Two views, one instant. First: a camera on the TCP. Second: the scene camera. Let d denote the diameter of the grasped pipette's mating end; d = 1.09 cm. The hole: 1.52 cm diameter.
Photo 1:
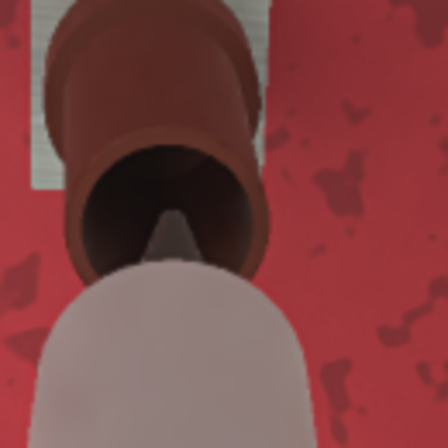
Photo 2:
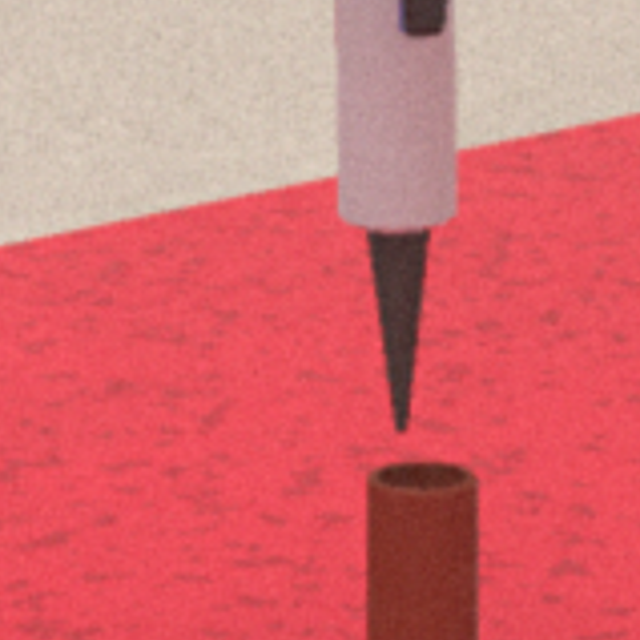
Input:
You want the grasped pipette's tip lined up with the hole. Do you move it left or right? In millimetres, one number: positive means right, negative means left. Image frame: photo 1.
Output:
-0.5

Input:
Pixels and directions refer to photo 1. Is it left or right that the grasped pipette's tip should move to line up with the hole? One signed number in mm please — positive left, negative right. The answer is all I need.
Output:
+0.5

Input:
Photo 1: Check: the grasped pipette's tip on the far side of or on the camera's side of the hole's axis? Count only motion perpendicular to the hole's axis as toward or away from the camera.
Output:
camera's side

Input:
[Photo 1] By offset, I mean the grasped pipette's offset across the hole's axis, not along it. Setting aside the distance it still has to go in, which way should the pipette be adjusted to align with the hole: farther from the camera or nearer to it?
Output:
Farther

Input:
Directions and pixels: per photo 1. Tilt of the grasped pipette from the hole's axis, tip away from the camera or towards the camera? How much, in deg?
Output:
2° away

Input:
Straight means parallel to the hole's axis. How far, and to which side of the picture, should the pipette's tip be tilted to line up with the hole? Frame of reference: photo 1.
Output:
2° to the left

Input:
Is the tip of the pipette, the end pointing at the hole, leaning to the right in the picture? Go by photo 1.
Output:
Yes
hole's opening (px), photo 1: [167, 228]
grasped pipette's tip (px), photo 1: [172, 222]
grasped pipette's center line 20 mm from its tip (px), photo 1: [172, 304]
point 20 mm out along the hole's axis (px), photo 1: [177, 312]
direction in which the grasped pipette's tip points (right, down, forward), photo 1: [0.00, -0.46, 0.89]
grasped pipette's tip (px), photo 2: [401, 430]
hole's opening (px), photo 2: [421, 476]
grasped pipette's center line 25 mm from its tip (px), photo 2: [399, 283]
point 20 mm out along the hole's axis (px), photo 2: [421, 357]
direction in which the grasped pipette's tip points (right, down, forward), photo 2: [0.06, 0.95, 0.31]
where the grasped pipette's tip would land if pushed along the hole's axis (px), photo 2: [401, 477]
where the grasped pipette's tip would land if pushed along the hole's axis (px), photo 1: [168, 191]
